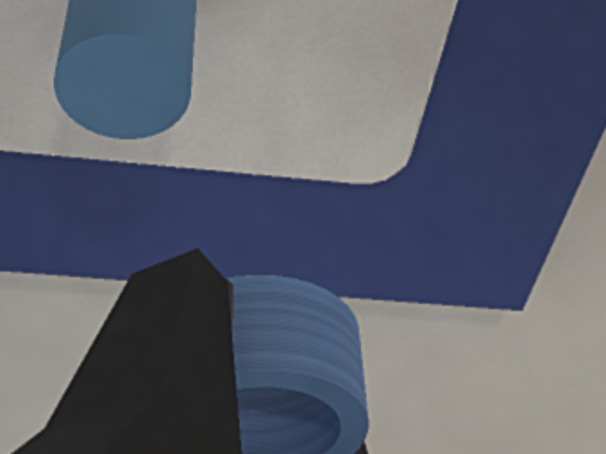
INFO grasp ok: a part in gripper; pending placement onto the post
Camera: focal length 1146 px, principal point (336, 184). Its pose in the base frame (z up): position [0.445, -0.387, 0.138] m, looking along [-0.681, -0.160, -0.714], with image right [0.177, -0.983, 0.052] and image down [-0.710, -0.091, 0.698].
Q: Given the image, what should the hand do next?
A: Tilt the part's rear end 3° nearer to the camera, pivoting on its leading end. Move the part 17 mm to the left and 13 mm nearer to the camera. Then slide it straight on.

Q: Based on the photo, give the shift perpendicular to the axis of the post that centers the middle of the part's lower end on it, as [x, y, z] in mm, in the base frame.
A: [12.4, 17.7, 0.0]

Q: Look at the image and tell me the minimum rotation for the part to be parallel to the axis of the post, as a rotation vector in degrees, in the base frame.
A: [-2, 3, 0]

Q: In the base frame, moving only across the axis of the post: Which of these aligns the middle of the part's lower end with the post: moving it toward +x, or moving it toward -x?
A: +x

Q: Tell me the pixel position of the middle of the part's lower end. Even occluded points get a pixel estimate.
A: (254, 337)

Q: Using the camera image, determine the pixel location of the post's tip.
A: (122, 89)

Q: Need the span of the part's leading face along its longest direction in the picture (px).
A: 209 px

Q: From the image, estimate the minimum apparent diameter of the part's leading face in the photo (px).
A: 120 px

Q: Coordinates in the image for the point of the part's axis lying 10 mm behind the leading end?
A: (257, 413)

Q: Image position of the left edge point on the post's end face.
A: (53, 84)

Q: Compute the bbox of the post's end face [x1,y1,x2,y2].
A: [54, 34, 191, 139]

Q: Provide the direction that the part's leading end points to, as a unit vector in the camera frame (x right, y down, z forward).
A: [-0.07, -0.74, 0.67]

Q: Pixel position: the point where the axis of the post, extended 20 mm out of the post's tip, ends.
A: (108, 206)

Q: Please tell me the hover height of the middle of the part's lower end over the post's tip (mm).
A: 27 mm

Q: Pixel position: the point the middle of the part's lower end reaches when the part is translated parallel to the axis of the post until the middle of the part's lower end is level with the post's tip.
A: (254, 175)

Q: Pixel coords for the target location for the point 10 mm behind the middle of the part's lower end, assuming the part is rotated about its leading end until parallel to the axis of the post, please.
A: (255, 411)
